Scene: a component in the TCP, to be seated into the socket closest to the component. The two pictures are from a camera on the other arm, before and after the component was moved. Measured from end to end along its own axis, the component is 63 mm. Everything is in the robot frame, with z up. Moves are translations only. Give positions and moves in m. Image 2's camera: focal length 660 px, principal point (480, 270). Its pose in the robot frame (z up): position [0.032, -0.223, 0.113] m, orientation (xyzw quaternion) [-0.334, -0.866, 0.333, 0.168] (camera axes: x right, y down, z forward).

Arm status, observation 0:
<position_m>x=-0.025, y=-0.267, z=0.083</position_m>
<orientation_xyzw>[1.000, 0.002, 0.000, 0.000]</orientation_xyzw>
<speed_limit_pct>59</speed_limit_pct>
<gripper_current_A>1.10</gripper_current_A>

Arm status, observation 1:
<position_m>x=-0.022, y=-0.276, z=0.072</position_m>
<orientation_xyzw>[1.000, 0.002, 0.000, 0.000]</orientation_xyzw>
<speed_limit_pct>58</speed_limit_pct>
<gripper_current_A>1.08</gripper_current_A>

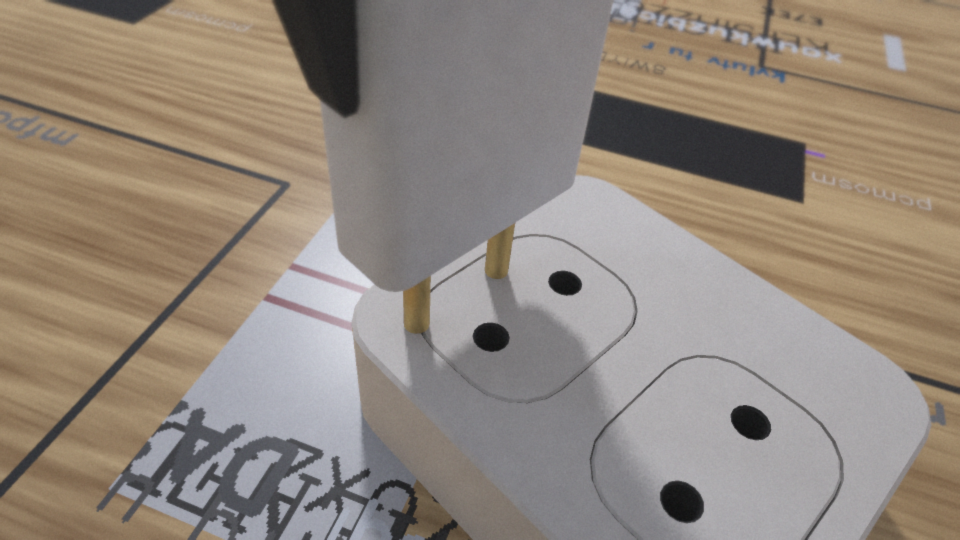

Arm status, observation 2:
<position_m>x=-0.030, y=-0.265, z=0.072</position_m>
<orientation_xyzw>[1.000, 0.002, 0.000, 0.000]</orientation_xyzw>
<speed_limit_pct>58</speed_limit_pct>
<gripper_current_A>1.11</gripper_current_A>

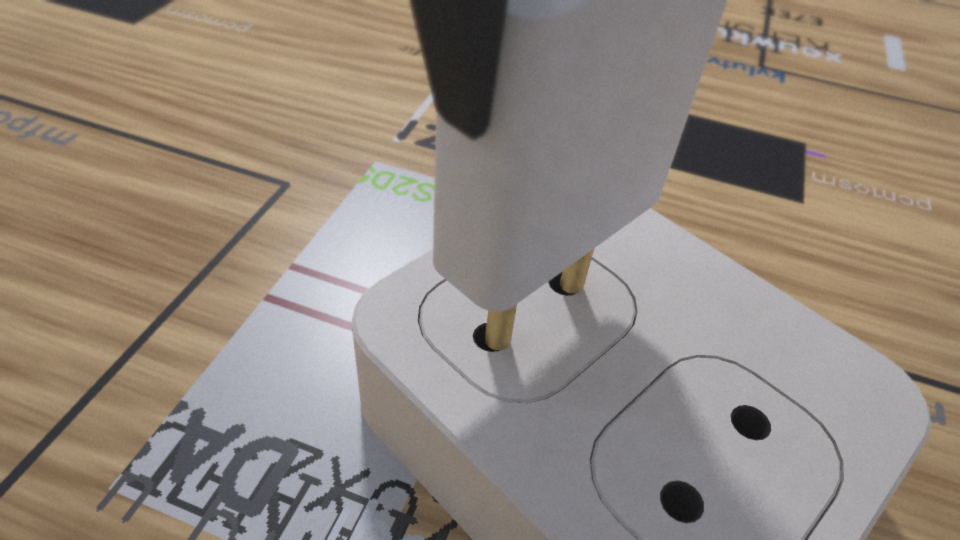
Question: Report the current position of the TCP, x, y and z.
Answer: x=-0.030, y=-0.265, z=0.072
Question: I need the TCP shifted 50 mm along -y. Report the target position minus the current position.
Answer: x=0.000, y=-0.050, z=0.000
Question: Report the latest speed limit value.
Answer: 58%
